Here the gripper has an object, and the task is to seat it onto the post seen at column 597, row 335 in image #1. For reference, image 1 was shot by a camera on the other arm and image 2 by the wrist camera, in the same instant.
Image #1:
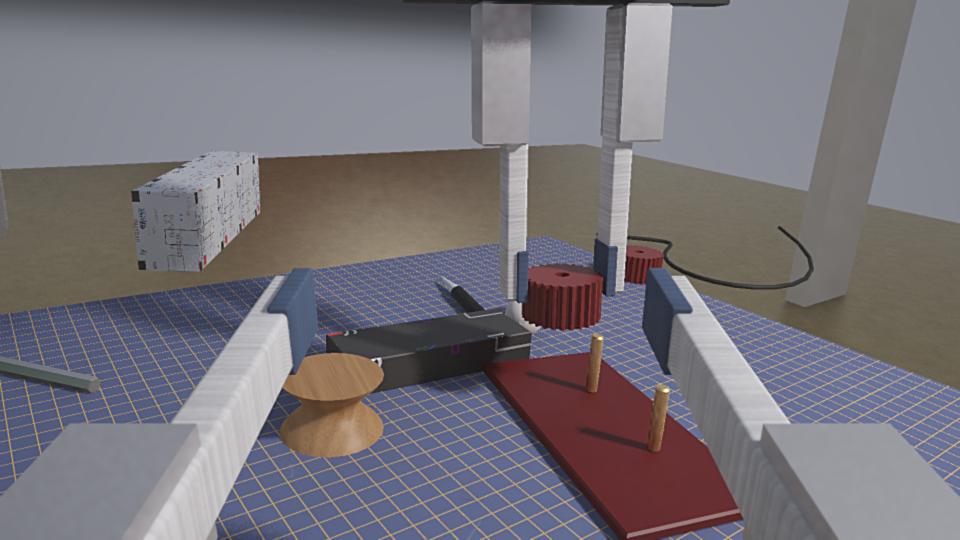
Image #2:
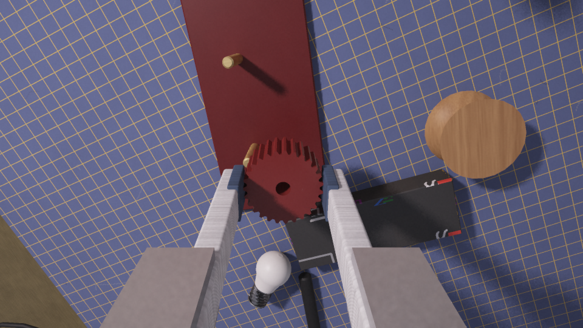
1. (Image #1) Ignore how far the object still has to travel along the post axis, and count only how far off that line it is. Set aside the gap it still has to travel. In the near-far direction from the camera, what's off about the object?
It's too near the camera.
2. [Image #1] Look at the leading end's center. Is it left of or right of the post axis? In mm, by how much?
left, 17 mm
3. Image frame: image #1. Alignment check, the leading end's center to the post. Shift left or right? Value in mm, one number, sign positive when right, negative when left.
17
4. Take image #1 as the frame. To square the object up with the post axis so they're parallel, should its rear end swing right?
yes
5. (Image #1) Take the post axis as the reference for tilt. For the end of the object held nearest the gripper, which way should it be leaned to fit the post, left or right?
right
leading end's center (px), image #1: (560, 316)
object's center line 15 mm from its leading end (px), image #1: (561, 284)
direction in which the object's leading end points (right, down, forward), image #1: [0.00, 0.96, 0.29]
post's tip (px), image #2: (247, 163)
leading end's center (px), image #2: (283, 171)
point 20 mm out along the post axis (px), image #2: (241, 177)
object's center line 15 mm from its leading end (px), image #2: (283, 184)
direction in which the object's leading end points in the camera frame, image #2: [0.00, -0.38, 0.93]
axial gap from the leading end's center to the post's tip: 10 mm
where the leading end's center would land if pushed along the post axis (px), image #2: (284, 164)
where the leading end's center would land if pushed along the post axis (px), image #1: (558, 336)
